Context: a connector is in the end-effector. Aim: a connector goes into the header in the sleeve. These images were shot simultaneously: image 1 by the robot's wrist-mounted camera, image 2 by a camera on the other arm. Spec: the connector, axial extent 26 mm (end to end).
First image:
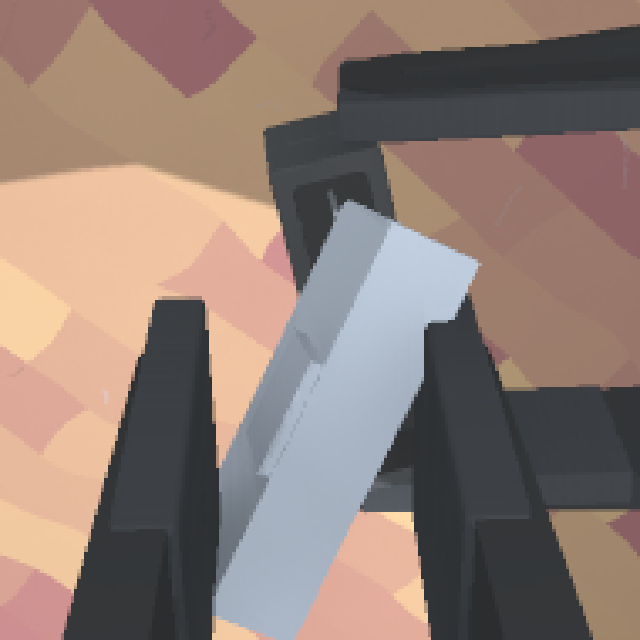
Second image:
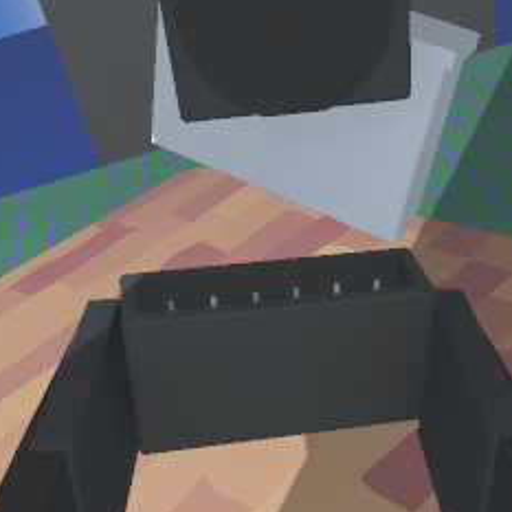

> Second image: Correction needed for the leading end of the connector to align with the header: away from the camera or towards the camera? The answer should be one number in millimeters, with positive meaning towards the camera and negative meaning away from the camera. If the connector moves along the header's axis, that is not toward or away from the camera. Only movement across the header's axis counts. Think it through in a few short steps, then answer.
The second image: leading end at (279, 180), header at (275, 282)
The first image: leading end at (304, 372), header at (364, 332)
Let g be the gap along the axis, d the offset away from the second image's camera, and s the offset to the right in the second image
s ≈ 0.5 mm
In the second image it looks 14.4 mm out along the axis: 0.85 g + 0.53 d = 14.4
In the first image it looks -7.6 mm across the axis (right is positive): -0.97 d + 0.23 s = -7.6
Solving: g = 12.0 mm, d = 8.0 mm
Answer: 8.0

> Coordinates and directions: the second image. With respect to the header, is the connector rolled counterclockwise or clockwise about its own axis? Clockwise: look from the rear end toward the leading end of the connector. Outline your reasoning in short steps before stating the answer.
Across its leading end, its midline runs from (165, 133) to (404, 232)
Matched to the header, that would run from (139, 173) to (408, 186)
So it's rolled about 39° clockwise
Answer: clockwise

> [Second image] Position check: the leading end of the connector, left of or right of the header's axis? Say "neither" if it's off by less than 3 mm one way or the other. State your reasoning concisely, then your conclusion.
Leading end at (279, 180), header at (275, 282)
Gap along the axis ≈ 12.0 mm
Pushed straight in, it lands at (279, 254)
Its miss has a component of 3.6 px right
Scale that way ≈ 6.83 px/mm
Offset = 3.6 / 6.83 = 0.5 mm
Answer: neither

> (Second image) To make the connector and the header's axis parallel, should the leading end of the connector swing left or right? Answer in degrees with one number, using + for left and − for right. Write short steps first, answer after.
Leading end at (279, 180)
10 mm back along its center line: (290, 114)
If it were straight, that would be at (279, 111)
The difference has a component of 11.5 px right
At about 7.48 px/mm, that's 11.5 / 7.48 = 1.5 mm
Its rear end leans asin(1.5 / 10) = 9° that way, so its leading end points left
Answer: -9

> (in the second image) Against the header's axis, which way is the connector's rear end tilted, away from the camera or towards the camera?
towards

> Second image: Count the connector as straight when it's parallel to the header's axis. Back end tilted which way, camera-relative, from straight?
Toward the camera.

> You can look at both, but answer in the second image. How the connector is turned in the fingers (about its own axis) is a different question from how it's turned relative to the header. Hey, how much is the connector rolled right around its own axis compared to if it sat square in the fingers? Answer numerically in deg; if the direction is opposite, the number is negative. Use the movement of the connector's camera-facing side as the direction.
-27
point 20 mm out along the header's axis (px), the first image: (384, 402)
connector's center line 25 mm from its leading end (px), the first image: (338, 439)
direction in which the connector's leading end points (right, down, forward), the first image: [-0.14, -0.26, 0.95]
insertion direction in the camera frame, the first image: [-0.08, -0.42, 0.91]
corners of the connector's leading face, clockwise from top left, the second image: (148, 143), (181, 124), (415, 219), (392, 245)
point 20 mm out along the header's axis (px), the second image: (275, 148)
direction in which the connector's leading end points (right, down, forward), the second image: [-0.15, 0.75, 0.64]
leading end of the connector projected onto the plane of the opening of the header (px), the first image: (298, 333)
